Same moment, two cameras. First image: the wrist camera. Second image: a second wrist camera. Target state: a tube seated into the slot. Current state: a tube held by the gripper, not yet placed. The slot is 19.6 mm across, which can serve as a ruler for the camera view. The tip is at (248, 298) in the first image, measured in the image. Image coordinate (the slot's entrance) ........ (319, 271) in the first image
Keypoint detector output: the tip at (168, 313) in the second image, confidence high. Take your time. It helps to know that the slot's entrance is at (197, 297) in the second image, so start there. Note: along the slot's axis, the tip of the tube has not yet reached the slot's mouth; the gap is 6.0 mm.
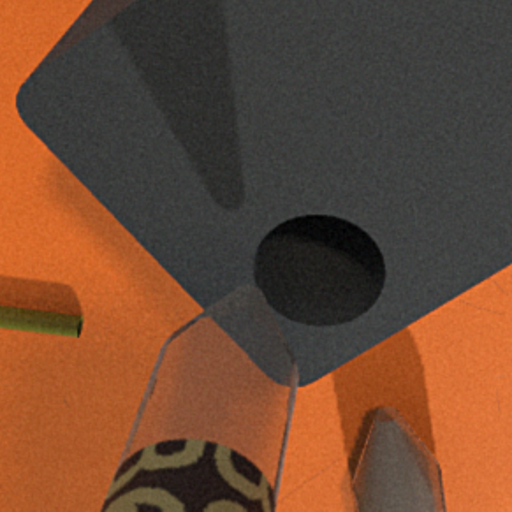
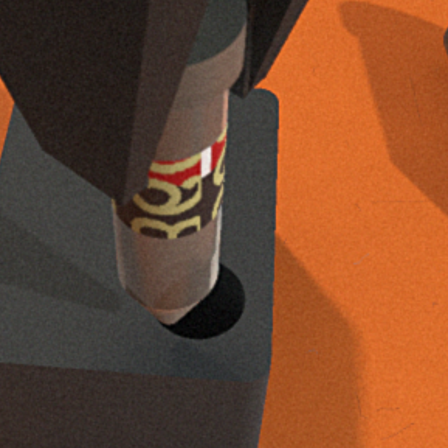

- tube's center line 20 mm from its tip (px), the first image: (222, 392)
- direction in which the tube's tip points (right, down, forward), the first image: [0.00, -0.38, 0.92]
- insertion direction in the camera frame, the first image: [0.00, -0.38, 0.92]
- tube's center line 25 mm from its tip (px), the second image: (167, 240)
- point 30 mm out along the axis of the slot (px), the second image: (200, 209)
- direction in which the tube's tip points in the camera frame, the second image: [0.03, 0.59, 0.81]
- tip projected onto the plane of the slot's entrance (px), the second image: (168, 329)
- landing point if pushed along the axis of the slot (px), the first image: (254, 273)

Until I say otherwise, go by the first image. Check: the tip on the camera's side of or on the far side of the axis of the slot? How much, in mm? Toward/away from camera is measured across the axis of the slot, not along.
2.6 mm to the far side
